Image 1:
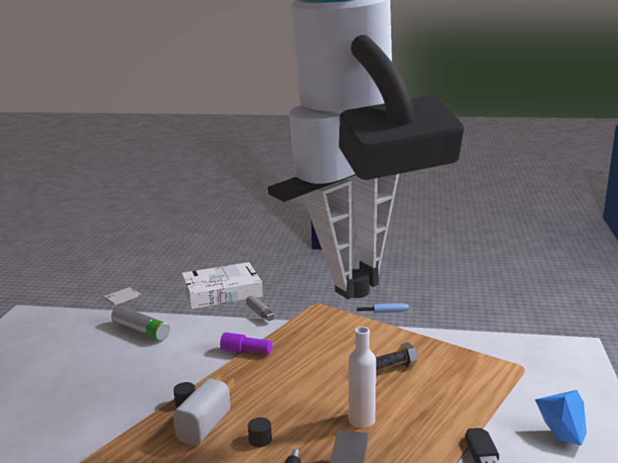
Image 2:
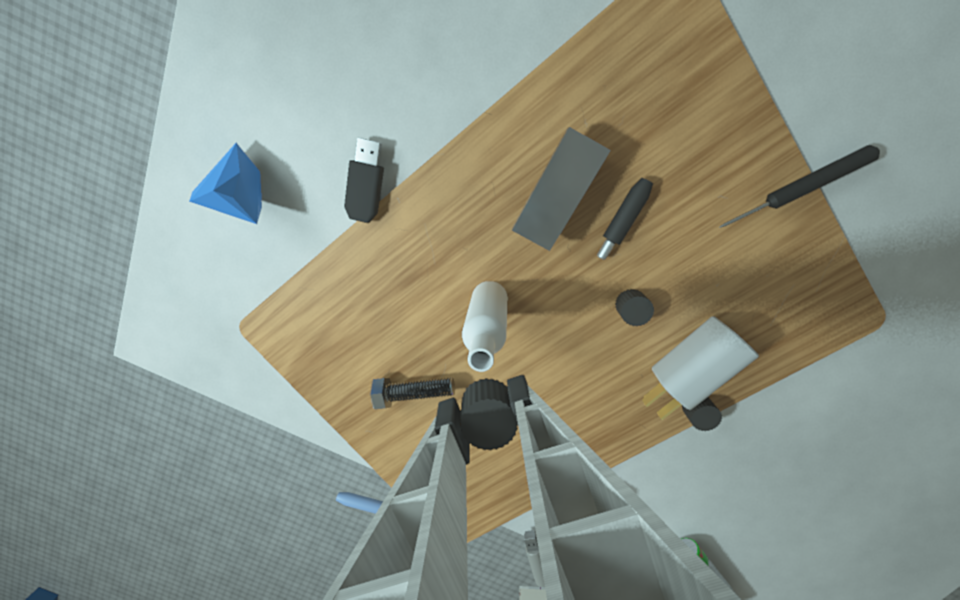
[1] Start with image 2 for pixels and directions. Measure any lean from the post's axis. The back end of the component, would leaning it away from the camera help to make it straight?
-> Yes
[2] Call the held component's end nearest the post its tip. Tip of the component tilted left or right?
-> Left
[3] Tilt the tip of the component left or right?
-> Right
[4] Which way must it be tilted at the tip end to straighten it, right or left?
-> right
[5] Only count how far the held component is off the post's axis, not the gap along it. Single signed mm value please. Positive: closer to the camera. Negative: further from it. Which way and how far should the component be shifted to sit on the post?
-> -2
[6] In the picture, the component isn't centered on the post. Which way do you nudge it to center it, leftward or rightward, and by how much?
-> Leftward, 4 mm
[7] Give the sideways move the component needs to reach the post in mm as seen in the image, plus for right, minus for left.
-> -4 mm
